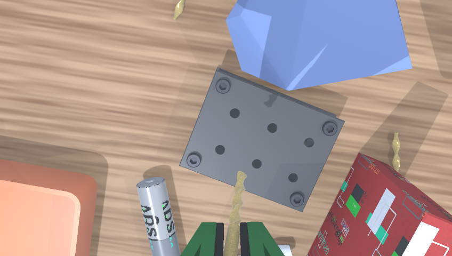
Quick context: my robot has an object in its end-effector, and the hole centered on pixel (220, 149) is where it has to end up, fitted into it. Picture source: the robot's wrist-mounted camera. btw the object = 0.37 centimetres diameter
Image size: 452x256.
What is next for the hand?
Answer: Swing the object's tail end 6° right and 9° closer to the camera, pivoting on its leading end. Shift the object 9.1 mm left and 1.8 mm farther from the camera. Then slide it straight in.

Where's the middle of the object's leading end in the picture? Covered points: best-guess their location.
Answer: (242, 174)

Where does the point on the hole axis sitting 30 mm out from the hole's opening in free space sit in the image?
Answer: (218, 170)

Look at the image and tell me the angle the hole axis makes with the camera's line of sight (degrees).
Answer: 15°

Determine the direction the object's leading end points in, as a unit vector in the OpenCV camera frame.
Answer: [0.11, -0.37, 0.92]

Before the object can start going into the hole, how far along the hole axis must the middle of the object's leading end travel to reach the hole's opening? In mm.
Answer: 39.8 mm

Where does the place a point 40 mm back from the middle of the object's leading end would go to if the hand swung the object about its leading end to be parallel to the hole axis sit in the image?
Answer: (246, 221)

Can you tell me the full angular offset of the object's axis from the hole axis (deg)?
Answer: 11°
